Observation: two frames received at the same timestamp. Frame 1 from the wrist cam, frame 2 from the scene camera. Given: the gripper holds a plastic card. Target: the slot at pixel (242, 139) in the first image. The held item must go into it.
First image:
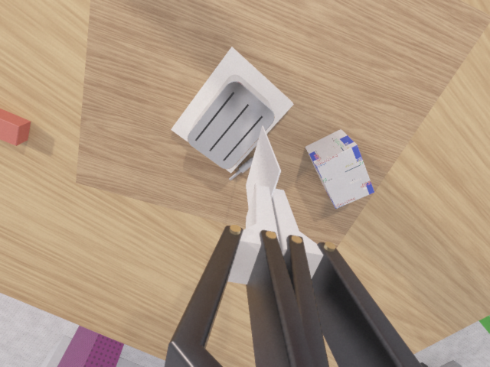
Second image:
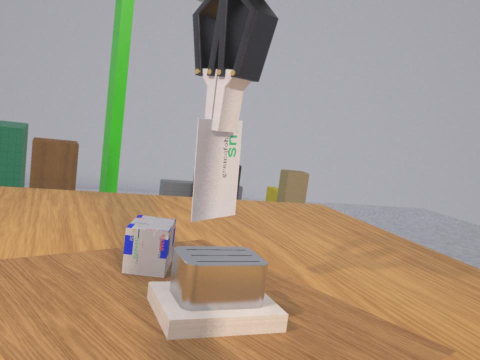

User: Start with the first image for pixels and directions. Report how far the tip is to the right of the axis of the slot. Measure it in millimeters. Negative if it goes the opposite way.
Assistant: 9.2
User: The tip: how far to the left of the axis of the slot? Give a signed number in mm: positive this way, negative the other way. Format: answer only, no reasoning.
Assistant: -9.2
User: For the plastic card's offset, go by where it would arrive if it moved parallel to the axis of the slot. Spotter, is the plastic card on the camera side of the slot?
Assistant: No
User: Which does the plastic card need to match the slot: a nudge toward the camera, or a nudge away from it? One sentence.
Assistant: It needs a nudge toward the camera.
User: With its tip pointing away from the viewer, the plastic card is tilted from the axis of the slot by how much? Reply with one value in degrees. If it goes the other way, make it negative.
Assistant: 2
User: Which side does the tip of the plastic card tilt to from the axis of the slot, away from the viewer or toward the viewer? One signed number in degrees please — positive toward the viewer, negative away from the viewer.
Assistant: -2
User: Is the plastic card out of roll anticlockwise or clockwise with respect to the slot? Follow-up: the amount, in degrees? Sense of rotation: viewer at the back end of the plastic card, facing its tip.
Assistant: Anticlockwise, 26°
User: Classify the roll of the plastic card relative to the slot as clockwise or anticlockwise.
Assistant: Anticlockwise
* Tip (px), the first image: (254, 156)
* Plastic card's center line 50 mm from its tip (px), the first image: (259, 184)
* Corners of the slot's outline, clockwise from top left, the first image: (261, 116), (262, 117), (224, 161), (222, 160)
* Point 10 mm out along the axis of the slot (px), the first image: (242, 143)
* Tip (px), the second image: (214, 218)
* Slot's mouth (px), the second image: (216, 249)
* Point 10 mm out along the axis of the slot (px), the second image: (217, 238)
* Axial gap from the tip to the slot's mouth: 25.0 mm
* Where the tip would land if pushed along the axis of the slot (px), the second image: (210, 245)
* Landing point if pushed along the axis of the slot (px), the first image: (252, 145)
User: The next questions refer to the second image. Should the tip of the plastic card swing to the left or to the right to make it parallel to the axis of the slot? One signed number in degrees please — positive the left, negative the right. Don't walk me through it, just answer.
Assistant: 2
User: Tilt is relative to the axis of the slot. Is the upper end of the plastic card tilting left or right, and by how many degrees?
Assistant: Left, 2 degrees
